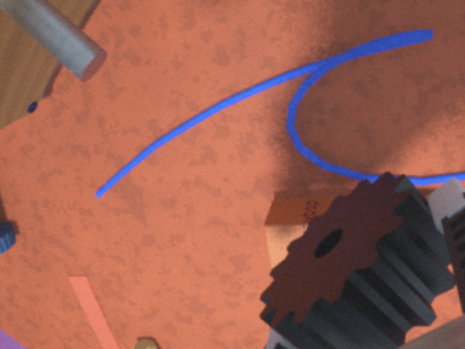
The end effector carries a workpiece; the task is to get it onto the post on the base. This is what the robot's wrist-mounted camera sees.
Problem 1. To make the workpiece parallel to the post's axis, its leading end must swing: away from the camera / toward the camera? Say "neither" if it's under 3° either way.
neither
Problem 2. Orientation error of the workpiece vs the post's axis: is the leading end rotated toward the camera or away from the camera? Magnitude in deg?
0°
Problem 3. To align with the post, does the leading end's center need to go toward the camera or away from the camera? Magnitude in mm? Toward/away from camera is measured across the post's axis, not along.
toward, 2.7 mm
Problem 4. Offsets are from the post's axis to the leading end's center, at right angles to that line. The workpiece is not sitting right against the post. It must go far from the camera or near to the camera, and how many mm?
Near to the camera, by 2.7 mm.
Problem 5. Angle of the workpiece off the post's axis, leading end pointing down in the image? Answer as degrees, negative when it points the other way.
-3
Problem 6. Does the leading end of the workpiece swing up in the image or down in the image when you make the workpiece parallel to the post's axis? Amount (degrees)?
down, 3°
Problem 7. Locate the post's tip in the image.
(94, 66)
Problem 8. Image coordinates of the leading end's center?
(328, 243)
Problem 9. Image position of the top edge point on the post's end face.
(106, 52)
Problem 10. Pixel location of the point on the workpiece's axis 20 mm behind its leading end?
(378, 291)
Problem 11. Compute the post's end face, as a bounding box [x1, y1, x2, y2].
[80, 51, 107, 82]
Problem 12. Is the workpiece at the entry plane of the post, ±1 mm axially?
no
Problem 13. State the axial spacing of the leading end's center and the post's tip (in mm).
70.3 mm
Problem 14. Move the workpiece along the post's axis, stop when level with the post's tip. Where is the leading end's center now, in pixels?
(109, 54)
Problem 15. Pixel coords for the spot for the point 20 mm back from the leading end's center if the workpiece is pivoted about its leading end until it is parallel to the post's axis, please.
(381, 288)
